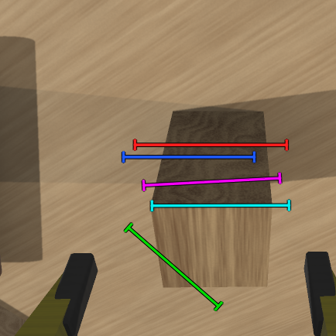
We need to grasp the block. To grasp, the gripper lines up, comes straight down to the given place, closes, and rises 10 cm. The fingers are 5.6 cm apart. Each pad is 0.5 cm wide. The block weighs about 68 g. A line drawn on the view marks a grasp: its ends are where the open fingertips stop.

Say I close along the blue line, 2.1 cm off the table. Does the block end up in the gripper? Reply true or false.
false
